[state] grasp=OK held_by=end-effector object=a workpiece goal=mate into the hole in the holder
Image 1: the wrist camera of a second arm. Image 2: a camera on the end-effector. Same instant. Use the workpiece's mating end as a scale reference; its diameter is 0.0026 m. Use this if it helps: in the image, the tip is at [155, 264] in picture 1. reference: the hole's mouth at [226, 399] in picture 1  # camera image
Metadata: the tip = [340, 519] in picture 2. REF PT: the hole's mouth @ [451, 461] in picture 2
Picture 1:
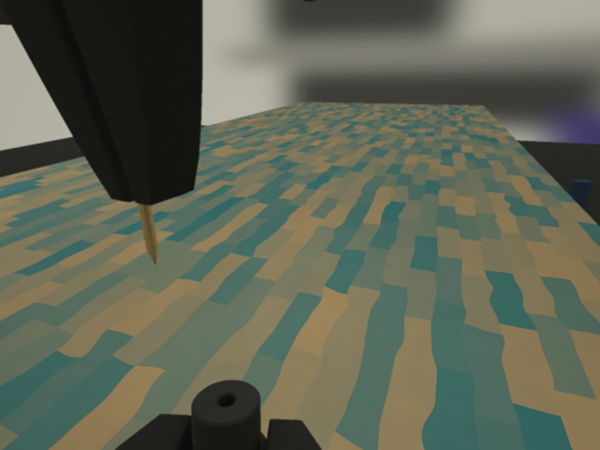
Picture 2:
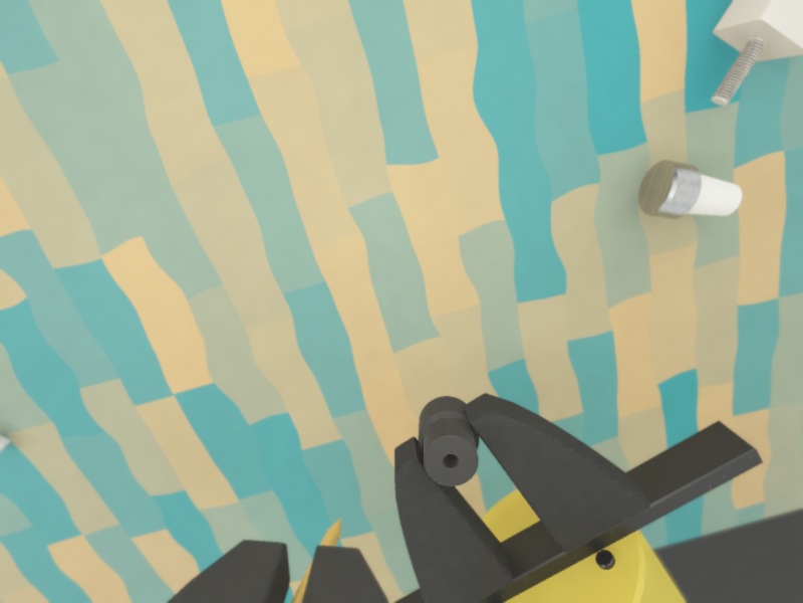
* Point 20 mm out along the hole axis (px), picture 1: [223, 303]
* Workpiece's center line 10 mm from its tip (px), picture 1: [147, 220]
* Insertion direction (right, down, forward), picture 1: [-0.01, 0.99, 0.17]
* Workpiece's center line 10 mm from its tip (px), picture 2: [322, 557]
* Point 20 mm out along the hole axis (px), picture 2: [456, 512]
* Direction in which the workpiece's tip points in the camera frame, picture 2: [0.19, -0.19, 0.96]
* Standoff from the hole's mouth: 0.0233 m
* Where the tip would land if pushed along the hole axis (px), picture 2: [358, 460]
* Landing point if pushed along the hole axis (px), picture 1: [161, 360]

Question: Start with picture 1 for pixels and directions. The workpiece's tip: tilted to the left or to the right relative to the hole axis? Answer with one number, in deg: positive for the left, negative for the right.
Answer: -6.3

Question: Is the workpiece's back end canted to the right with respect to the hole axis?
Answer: No

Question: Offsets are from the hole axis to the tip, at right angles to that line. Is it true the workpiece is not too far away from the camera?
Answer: No

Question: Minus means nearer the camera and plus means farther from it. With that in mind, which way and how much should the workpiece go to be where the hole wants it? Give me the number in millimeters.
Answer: -18.6 mm

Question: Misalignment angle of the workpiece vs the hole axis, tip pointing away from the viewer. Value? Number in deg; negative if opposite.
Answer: -5.2

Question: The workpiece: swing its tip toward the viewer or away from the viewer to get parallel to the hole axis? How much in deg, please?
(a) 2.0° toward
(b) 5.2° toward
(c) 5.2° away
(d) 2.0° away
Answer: c

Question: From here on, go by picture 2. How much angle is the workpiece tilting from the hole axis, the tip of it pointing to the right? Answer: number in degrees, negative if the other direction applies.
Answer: +7.5

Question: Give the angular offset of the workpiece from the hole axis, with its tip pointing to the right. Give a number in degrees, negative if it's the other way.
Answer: +7.5

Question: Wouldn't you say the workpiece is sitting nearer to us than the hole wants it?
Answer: No

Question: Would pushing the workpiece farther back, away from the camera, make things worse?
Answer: Yes
